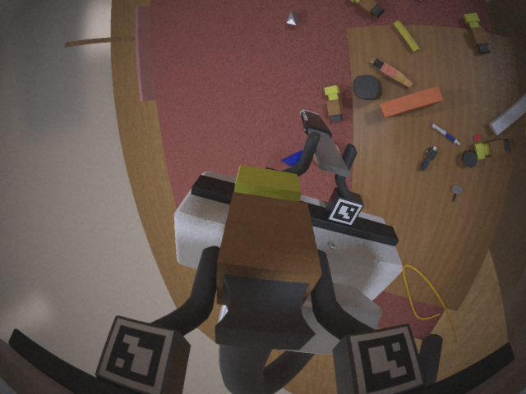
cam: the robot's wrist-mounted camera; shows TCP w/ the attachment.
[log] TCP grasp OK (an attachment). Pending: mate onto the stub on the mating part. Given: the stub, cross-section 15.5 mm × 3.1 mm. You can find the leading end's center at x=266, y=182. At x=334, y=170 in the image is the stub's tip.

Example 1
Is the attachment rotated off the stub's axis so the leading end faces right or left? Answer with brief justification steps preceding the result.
Leading end at x=266, y=182
50 mm back along its center line: x=264, y=275
If it were straight, that would be at x=248, y=268
The difference has a component of 13.5 px right
At about 3.61 px/mm, that's 13.5 / 3.61 = 3.7 mm
Its back end leans asin(3.7 / 50) = 4° that way, so its leading end points left
Answer: left
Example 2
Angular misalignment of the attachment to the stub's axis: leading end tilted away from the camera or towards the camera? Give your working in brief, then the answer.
If it were straight, the attachment would be seen about 28° from end-on
It's seen about 31° from end-on
Its back end leans 31 - 28 = 3° away from the camera, so its leading end points towards the camera
Answer: towards
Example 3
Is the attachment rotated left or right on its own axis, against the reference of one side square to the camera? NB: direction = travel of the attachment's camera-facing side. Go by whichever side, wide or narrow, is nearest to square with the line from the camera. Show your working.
Across its leading end, its midline runs from x=238, y=177 to x=294, y=186
Square to the camera, that would run from x=237, y=181 to x=295, y=182
So it's rolled about 9° right
Answer: right
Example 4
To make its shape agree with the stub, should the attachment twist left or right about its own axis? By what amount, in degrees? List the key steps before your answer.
Across its leading end, its midline runs from x=238, y=177 to x=294, y=186
Matched to the stub, that would run from x=238, y=175 to x=293, y=188
So it's rolled about 4° left
Answer: 4 degrees right
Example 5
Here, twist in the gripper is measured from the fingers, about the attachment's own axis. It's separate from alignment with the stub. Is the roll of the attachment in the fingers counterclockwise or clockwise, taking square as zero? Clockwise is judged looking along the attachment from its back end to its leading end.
clockwise
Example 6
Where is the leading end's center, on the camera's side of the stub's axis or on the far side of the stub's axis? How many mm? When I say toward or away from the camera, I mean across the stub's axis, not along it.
2.3 mm to the far side
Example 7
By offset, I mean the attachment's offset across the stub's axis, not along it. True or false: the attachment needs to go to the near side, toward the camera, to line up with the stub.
True
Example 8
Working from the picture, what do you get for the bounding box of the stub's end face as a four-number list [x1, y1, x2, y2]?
[317, 162, 351, 178]
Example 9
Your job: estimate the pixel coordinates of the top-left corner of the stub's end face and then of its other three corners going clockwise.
x=319, y=162, x=351, y=172, x=348, y=178, x=317, y=168
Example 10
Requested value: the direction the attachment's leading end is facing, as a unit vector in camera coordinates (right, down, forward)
[0.03, -0.59, 0.81]
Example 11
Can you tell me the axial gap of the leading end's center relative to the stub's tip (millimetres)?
1.5
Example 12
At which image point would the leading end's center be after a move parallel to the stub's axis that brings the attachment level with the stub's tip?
x=266, y=180
